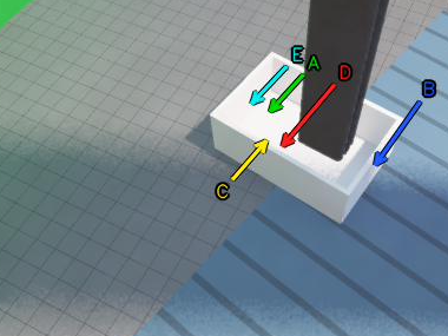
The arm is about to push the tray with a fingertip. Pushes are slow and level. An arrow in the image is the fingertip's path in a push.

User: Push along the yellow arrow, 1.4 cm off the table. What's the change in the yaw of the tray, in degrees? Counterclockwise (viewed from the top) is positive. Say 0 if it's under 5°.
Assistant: -13
